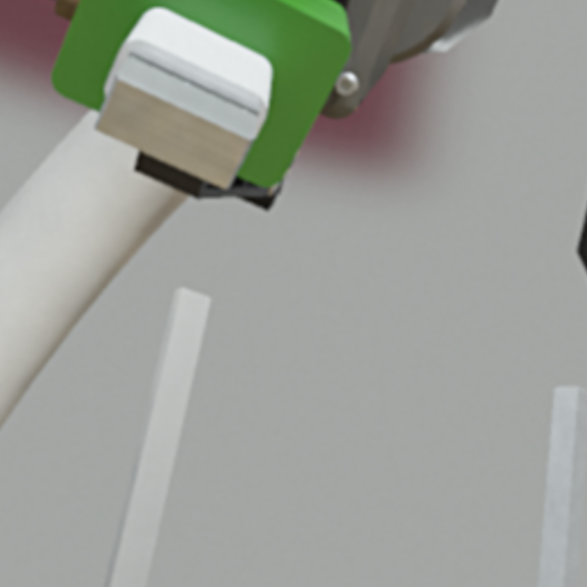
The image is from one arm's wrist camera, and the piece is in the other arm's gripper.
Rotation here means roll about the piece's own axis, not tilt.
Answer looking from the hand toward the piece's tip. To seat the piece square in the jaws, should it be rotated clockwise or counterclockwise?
Clockwise
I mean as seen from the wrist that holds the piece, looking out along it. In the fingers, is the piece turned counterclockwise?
Yes
